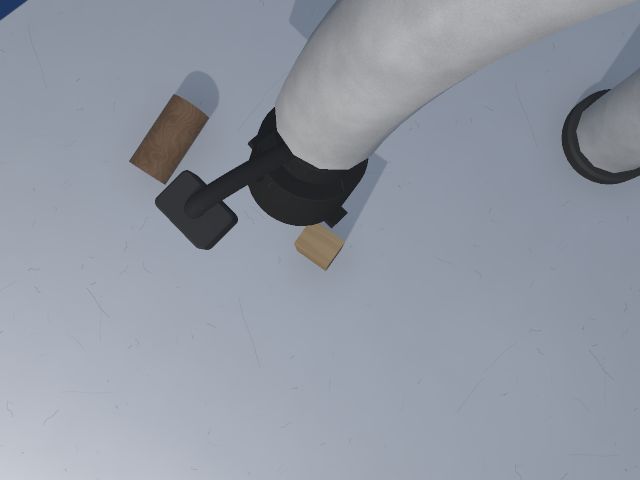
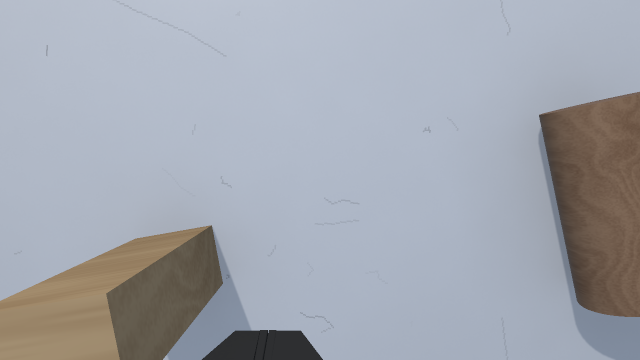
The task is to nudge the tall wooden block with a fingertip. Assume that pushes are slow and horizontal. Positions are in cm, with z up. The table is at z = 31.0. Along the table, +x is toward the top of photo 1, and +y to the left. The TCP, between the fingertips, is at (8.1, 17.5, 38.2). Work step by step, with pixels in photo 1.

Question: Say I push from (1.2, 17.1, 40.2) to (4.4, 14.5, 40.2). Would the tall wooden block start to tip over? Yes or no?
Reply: Center of mass: (319, 246)
Path: (290, 279) to (321, 241)
The push is 9.2 cm up, and the edge of the base is 1.3 cm past the center of mass.
Tipping takes table friction over about 0.1, and most tables have more.
Answer: Yes
